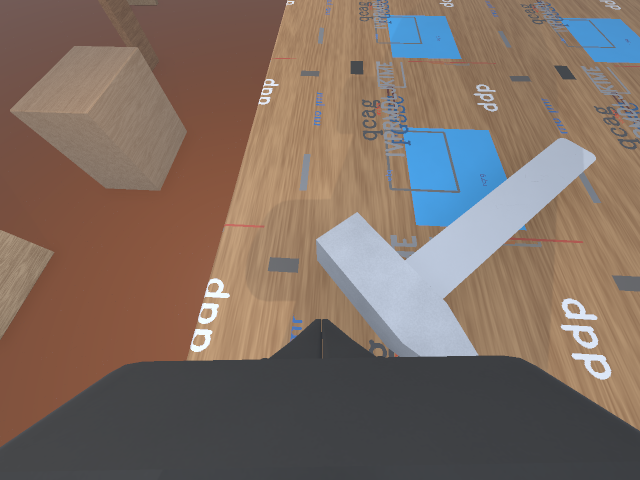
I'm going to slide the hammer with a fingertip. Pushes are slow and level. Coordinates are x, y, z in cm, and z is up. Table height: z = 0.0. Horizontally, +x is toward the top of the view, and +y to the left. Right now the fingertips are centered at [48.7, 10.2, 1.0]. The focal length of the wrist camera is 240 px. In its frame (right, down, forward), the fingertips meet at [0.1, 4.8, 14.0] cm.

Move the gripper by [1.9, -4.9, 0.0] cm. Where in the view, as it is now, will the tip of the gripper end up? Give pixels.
[400, 290]

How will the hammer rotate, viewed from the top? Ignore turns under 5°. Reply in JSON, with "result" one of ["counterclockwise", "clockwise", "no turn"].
{"result": "no turn"}
